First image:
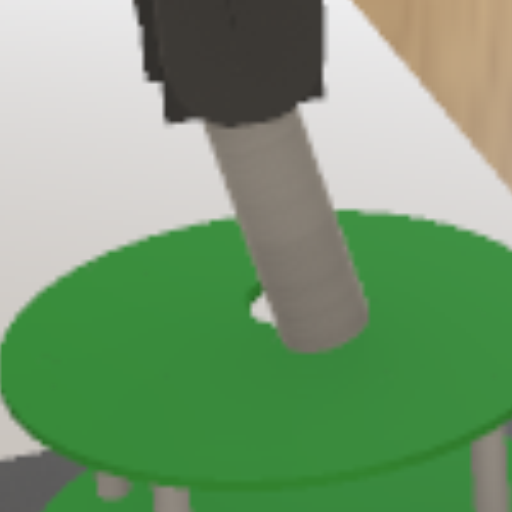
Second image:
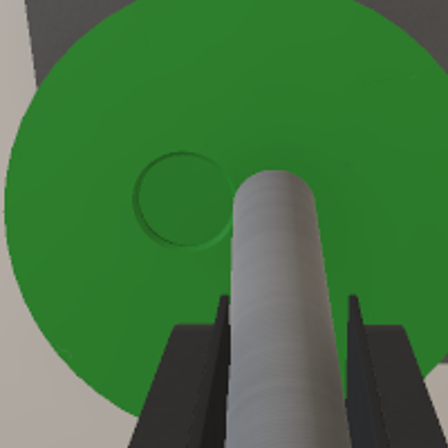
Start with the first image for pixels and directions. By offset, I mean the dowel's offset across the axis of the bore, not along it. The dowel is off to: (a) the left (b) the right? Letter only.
b
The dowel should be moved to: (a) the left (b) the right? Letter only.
a
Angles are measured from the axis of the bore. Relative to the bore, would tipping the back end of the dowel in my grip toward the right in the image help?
Yes
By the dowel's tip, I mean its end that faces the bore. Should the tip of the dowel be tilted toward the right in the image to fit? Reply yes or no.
no
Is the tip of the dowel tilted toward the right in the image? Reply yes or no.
yes
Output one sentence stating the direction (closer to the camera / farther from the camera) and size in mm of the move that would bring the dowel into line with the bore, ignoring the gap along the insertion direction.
Move it 14.7 mm farther from the camera.
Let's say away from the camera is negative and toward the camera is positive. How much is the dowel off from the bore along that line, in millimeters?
+14.7 mm
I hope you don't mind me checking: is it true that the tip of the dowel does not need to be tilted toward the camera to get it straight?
No
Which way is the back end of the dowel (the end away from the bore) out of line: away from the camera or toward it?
Toward it
